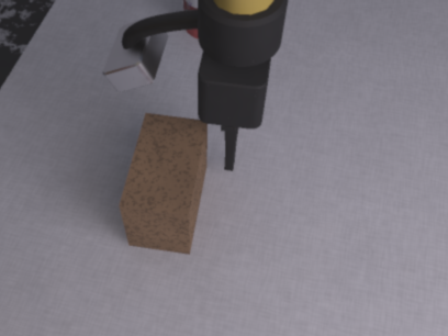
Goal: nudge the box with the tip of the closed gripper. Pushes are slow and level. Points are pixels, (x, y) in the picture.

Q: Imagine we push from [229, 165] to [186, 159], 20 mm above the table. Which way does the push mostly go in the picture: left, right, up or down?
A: left

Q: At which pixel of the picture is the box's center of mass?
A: [167, 183]

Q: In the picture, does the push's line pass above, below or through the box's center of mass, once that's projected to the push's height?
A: Above it

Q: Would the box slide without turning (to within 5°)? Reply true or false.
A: false
